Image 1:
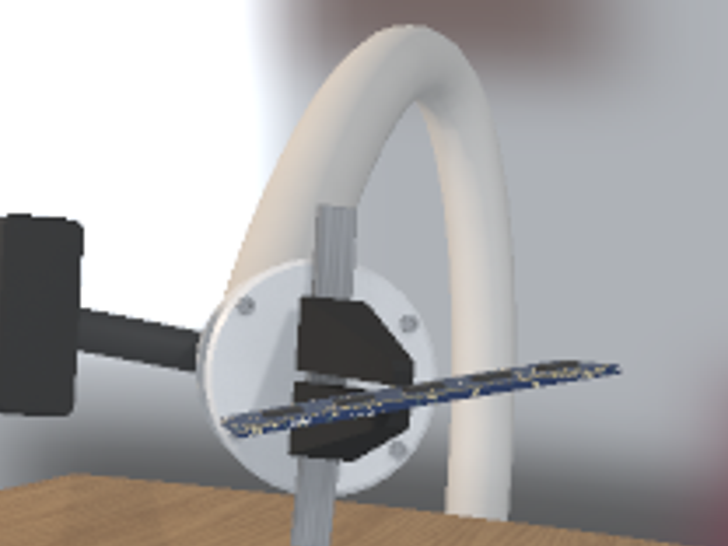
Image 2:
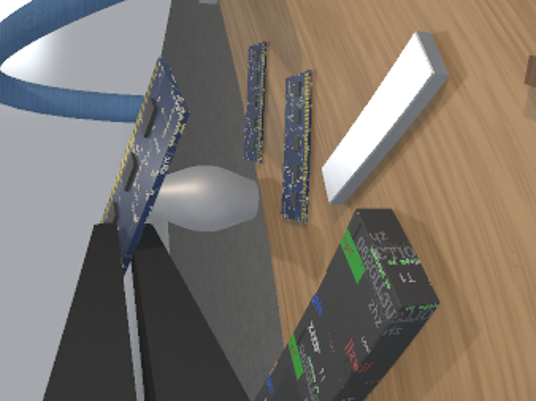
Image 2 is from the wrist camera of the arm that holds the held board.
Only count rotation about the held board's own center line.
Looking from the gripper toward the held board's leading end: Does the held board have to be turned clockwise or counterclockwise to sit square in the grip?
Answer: Counterclockwise

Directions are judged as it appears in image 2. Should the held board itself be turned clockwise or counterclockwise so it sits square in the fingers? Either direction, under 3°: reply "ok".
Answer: Counterclockwise

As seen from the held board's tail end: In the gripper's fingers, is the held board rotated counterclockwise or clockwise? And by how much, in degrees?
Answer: Clockwise, 15°

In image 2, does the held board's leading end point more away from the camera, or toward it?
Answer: Away
